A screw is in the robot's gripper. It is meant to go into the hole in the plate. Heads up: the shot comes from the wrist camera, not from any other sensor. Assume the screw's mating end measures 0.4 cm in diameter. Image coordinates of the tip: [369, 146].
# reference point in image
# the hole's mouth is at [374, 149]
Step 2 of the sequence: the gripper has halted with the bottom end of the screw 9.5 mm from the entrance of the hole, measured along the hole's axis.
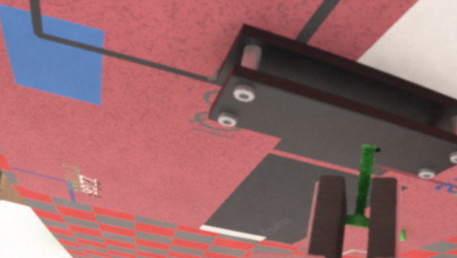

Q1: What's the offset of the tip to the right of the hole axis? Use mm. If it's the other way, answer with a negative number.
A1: -1.6

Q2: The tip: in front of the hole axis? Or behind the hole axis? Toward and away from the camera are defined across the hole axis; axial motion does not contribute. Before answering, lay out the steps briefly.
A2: Tip at [369, 146], hole at [374, 149]
Gap along the axis ≈ 9.5 mm
Pushed straight in, it lands at [371, 116]
Its miss has a component of 33.0 px toward the viewer
Scale that way ≈ 1.42 px/mm
Offset = 33.0 / 1.42 = 23.2 mm
Answer: In front

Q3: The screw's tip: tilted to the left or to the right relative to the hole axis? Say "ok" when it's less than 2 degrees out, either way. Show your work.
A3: Tip at [369, 146]
20 mm back along its center line: [359, 216]
If it were straight, that would be at [366, 214]
The difference has a component of 6.8 px to the left
At about 3.67 px/mm, that's 6.8 / 3.67 = 1.9 mm
Its tail end leans asin(1.9 / 20) = 5° that way, so its tip points to the right
Answer: Right

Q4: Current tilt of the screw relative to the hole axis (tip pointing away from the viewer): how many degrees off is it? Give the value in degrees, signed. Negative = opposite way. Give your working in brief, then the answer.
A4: If it were straight, the screw would be seen about 65° from end-on
It's seen about 82° from end-on
Its tail end leans 82 - 65 = 17° away from the viewer, so its tip points toward the viewer
Answer: -17
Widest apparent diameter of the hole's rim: 13 px
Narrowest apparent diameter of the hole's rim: 5 px
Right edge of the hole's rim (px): [380, 150]
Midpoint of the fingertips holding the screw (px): [359, 193]
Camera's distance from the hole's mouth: 16.1 cm
